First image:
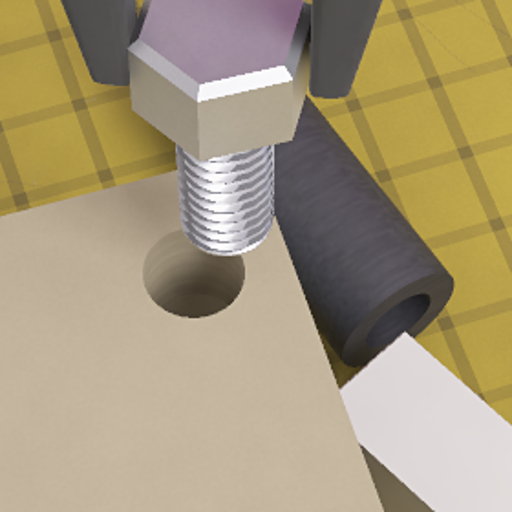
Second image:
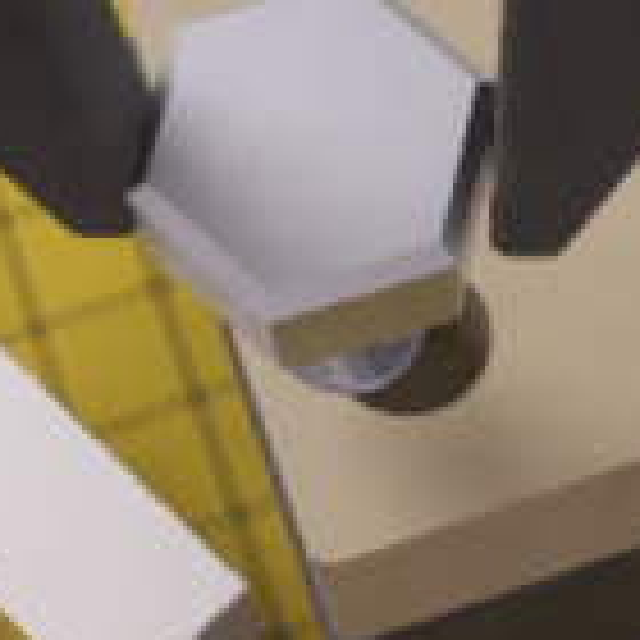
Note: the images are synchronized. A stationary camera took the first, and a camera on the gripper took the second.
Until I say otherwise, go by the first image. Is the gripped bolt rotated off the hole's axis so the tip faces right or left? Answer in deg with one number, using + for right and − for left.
1

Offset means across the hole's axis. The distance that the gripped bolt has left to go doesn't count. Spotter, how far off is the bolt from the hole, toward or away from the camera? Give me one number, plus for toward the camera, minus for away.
-2.8 mm

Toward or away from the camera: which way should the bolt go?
Toward the camera

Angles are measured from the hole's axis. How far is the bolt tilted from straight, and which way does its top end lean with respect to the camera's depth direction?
6 degrees, top end away from the camera
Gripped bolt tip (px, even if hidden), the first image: (227, 220)
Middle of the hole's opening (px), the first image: (193, 272)
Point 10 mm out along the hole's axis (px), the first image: (193, 242)
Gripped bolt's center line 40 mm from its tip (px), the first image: (222, 57)
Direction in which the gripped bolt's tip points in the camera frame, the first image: [0.00, 0.48, 0.88]
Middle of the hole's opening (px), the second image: (407, 335)
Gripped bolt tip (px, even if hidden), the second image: (344, 318)
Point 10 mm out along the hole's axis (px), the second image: (403, 297)
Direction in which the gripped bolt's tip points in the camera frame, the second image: [0.02, 0.26, 0.97]
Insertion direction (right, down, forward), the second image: [0.04, 0.36, 0.93]
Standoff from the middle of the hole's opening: 12.4 mm
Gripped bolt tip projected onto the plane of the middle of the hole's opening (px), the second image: (352, 364)
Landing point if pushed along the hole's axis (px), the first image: (227, 257)

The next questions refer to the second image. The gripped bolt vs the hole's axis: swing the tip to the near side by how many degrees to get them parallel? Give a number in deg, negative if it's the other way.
6

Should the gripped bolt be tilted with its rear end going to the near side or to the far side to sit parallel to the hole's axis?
Far side
